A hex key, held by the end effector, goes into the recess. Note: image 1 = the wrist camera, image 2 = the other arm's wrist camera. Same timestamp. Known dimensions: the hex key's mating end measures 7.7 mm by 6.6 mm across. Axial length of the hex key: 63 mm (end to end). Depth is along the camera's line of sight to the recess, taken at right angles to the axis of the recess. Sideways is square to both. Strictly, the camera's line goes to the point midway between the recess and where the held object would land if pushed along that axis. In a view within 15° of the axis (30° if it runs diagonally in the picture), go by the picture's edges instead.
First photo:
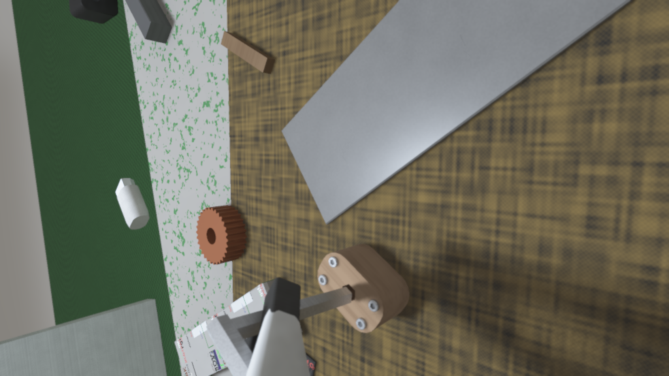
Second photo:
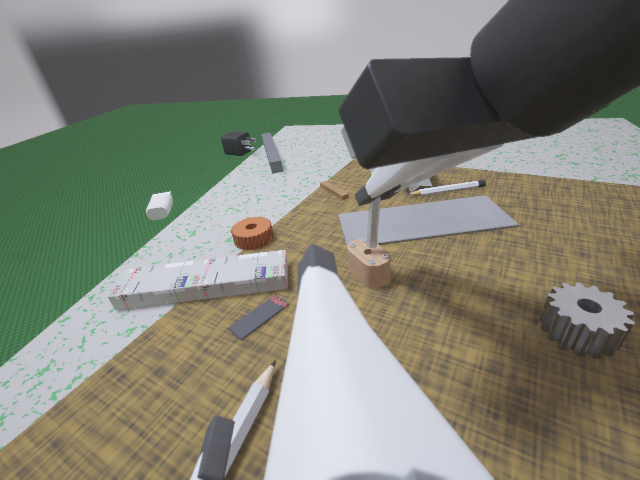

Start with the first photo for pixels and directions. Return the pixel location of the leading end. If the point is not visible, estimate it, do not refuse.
(345, 295)
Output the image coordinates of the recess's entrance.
(348, 293)
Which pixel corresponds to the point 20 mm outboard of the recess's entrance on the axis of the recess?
(316, 307)
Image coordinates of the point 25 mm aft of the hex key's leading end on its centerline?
(304, 308)
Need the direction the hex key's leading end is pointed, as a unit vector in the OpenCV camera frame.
[0.62, 0.04, 0.78]
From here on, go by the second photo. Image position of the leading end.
(371, 246)
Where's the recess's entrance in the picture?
(368, 251)
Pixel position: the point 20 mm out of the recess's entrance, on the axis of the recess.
(367, 228)
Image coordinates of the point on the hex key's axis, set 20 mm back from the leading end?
(373, 222)
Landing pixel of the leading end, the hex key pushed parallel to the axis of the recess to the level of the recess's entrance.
(371, 251)
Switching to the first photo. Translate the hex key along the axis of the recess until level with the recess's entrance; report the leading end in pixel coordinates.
(352, 292)
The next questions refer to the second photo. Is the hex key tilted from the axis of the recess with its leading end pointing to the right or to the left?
left
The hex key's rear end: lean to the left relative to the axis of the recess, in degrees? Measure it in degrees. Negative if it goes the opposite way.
-4
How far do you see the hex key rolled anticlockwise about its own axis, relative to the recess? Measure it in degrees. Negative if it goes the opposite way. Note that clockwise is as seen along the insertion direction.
+2
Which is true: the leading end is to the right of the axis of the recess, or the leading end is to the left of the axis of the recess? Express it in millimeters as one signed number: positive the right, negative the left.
+2
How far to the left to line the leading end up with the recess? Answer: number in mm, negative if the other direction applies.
+2
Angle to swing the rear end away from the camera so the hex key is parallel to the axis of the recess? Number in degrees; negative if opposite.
-5
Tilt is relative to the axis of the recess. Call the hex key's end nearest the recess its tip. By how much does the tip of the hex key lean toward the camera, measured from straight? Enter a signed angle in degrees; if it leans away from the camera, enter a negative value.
5°
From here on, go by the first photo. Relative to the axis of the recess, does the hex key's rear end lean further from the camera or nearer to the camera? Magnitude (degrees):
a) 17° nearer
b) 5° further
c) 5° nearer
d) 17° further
c
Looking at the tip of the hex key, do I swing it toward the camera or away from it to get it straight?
Toward
